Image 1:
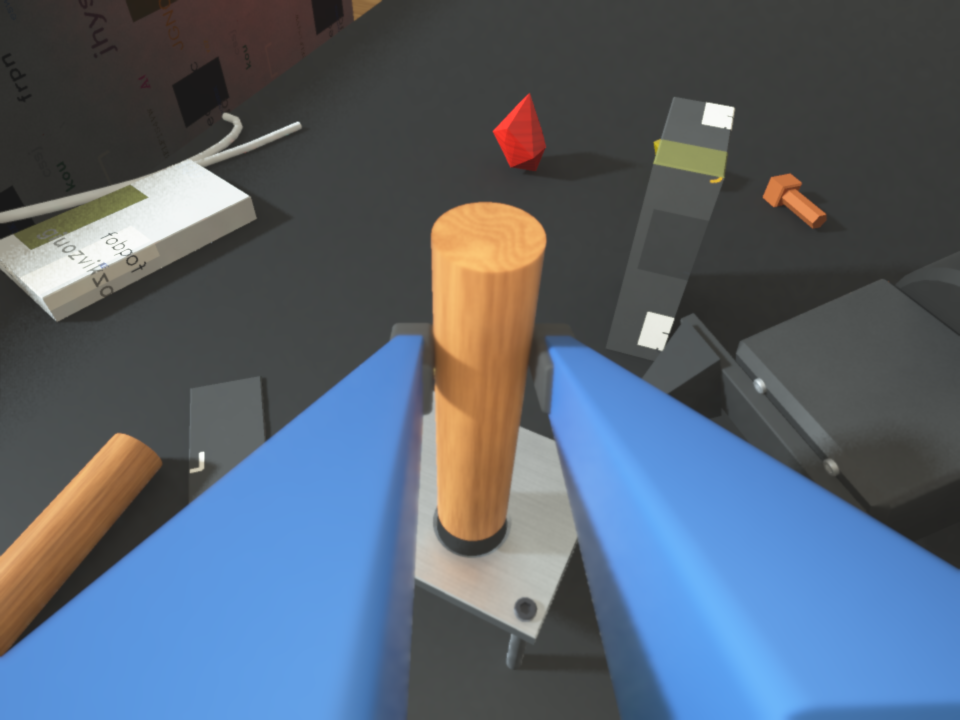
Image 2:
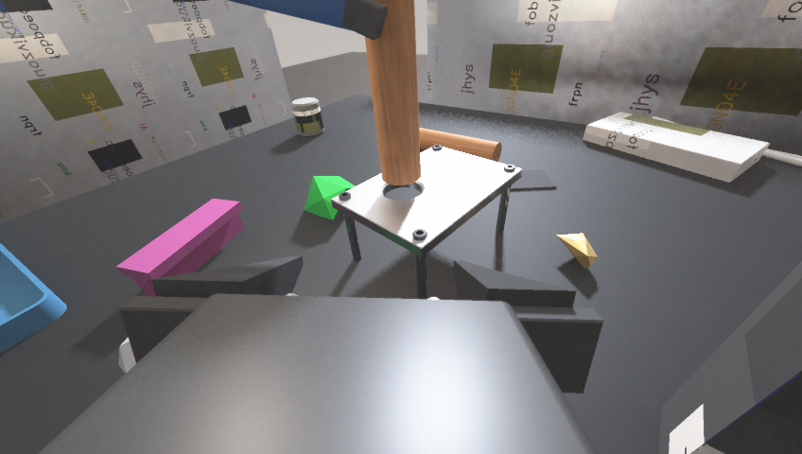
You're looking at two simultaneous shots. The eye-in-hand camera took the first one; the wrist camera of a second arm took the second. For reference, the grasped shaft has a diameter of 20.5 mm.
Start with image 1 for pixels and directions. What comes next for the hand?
It's lined up and straight, so slide it straight in.
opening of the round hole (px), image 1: [472, 520]
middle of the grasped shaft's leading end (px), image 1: [472, 508]
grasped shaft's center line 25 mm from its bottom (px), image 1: [475, 461]
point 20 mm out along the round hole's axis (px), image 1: [473, 485]
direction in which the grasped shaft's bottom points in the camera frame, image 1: [-0.04, 0.67, 0.74]
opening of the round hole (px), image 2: [402, 188]
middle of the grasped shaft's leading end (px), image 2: [401, 175]
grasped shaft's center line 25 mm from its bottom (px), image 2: [397, 128]
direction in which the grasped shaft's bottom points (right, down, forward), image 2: [0.07, 0.80, 0.60]
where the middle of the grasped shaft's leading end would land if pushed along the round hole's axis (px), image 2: [402, 188]
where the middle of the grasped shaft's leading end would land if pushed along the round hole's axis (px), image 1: [472, 521]

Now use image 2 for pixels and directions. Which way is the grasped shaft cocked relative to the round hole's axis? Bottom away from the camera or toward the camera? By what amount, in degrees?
0°
